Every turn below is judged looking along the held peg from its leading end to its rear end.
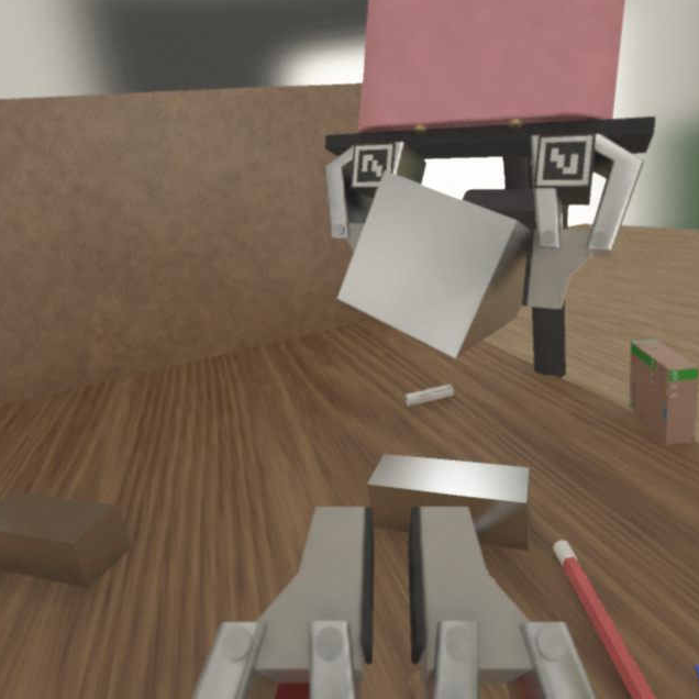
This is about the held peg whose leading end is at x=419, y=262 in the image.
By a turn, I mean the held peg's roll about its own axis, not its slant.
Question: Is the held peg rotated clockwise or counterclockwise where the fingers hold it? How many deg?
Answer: Clockwise, 19°

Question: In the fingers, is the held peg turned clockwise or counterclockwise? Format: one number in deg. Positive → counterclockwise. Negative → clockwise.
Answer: -19

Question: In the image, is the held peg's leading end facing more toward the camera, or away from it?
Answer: Toward
